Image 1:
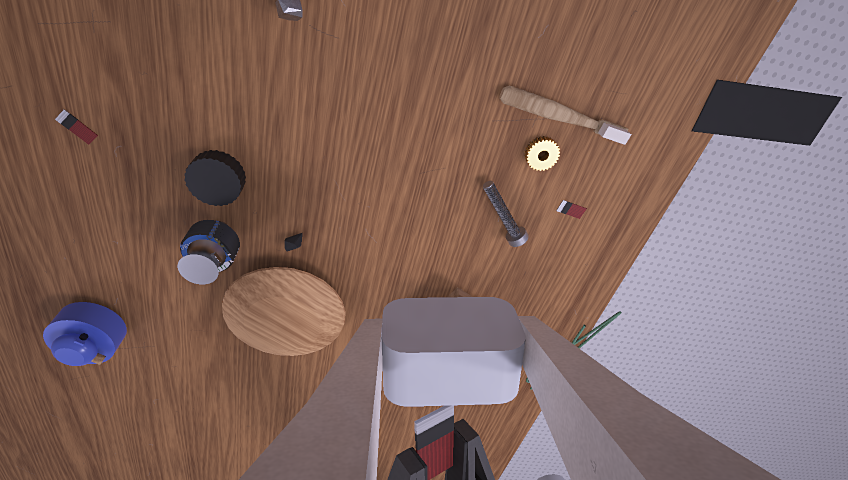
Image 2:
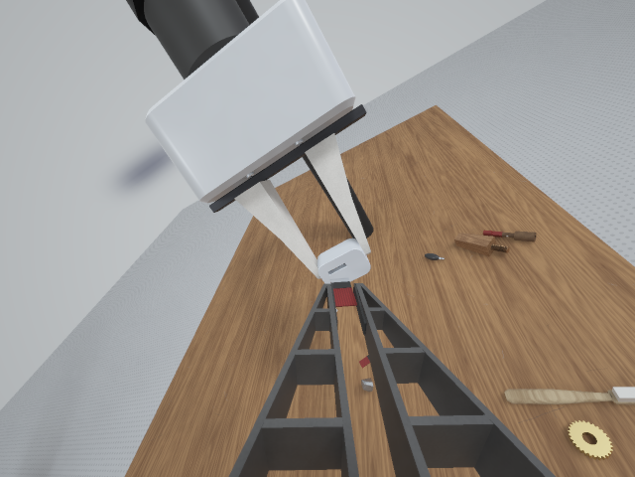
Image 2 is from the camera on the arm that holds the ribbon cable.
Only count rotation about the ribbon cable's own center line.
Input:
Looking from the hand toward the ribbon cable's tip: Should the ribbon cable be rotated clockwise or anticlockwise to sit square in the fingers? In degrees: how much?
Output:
2° clockwise
